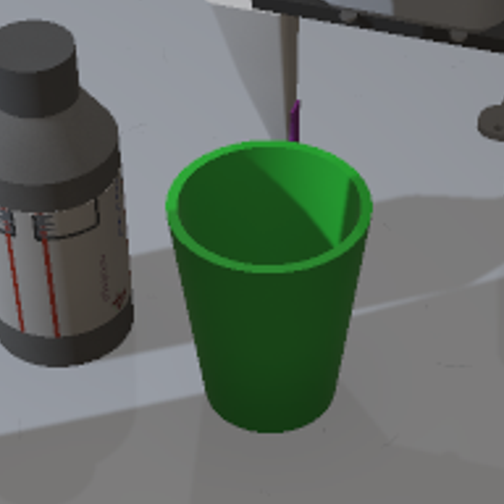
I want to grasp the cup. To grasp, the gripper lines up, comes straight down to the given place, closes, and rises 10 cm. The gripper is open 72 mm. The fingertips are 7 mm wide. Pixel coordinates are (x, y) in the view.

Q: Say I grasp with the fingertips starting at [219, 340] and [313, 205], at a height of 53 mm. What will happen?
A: It's held firmly, and lifts cleanly.
